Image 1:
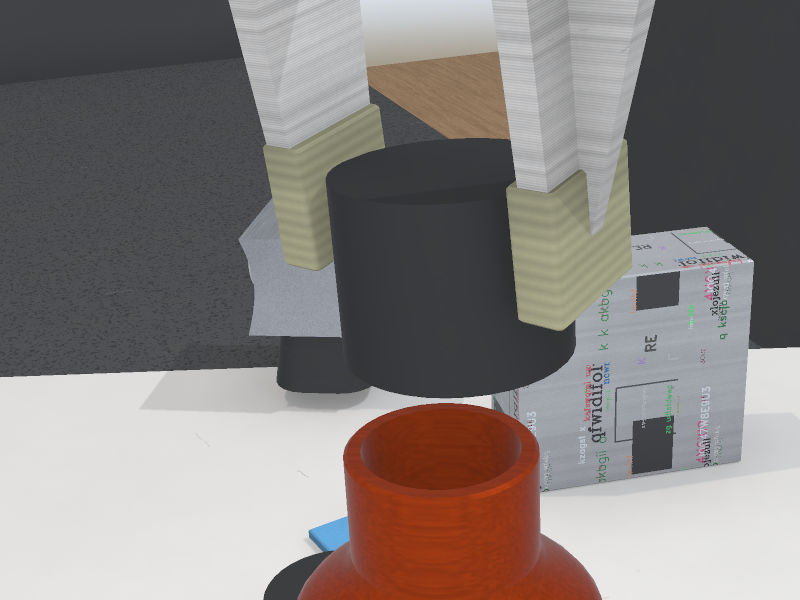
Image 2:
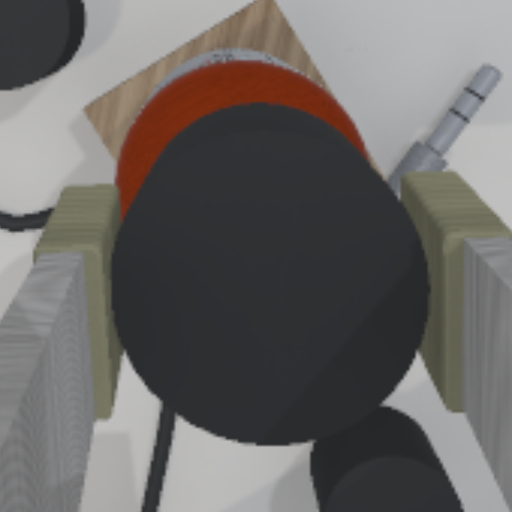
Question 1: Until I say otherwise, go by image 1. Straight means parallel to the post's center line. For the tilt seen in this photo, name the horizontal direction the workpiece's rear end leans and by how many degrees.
Left, 2°
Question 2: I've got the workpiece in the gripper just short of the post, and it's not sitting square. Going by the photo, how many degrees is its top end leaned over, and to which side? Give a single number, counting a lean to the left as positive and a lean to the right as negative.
2°
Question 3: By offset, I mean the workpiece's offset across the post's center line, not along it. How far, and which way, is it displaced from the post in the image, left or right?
3.7 mm right
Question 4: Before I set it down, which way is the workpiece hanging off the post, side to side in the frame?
Right
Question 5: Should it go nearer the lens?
Yes
